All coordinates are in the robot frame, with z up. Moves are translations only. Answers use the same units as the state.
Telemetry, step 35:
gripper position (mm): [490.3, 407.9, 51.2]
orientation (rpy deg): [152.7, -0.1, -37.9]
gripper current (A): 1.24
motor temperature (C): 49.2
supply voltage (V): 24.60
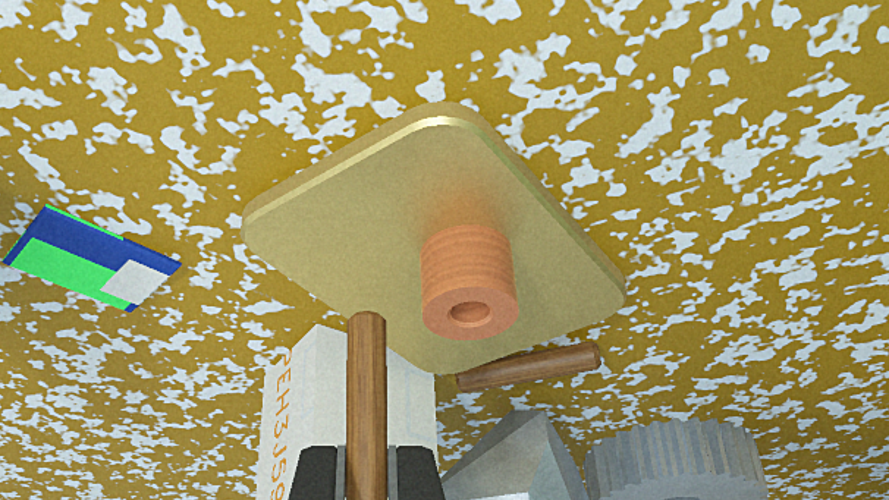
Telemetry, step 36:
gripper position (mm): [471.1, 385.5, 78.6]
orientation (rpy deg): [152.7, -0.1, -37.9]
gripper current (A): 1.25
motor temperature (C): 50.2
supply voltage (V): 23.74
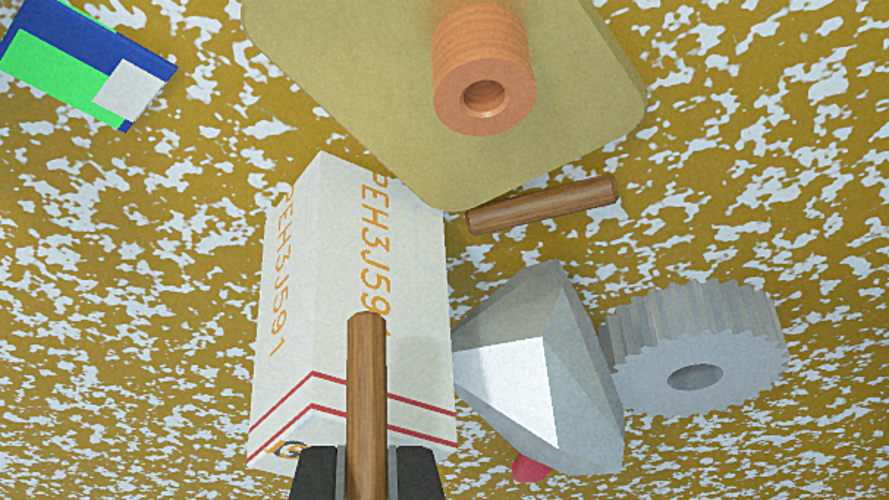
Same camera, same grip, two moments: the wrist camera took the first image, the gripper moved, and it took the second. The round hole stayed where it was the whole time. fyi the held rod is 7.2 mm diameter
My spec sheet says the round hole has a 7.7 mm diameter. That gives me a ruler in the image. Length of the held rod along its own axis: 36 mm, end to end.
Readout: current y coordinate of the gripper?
385.5
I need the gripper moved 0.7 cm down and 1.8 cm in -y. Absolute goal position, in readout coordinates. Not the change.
[471.1, 367.5, 71.6]
